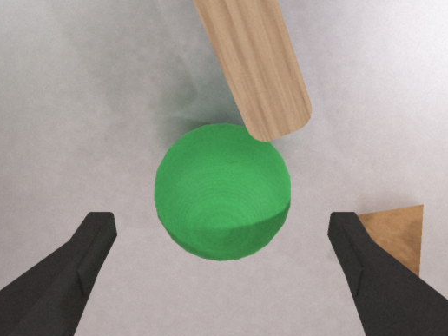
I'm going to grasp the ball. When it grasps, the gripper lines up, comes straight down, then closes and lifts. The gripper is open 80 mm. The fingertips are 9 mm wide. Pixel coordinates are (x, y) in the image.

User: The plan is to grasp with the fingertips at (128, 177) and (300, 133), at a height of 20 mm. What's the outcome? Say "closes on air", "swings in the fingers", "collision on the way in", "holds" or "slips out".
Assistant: holds
